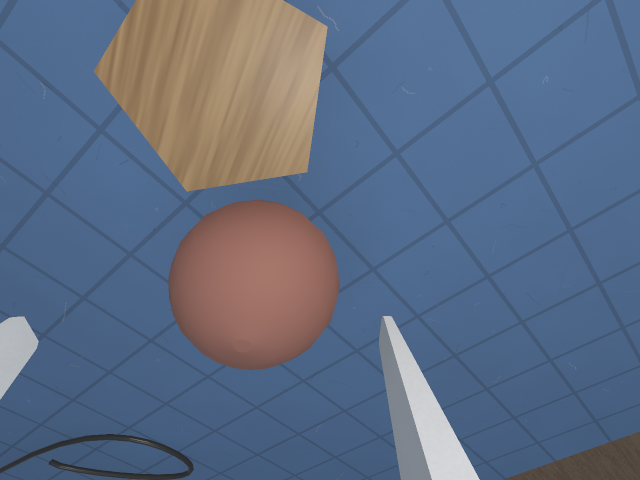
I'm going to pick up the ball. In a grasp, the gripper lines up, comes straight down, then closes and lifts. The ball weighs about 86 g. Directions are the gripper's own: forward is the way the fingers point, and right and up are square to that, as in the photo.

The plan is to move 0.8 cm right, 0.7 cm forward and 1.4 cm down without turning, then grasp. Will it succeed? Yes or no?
No

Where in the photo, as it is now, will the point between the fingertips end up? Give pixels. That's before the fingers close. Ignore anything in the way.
[246, 345]

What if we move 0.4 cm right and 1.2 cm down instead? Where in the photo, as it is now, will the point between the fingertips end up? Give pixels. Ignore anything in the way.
[227, 357]

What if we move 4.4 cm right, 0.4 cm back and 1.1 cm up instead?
[369, 308]
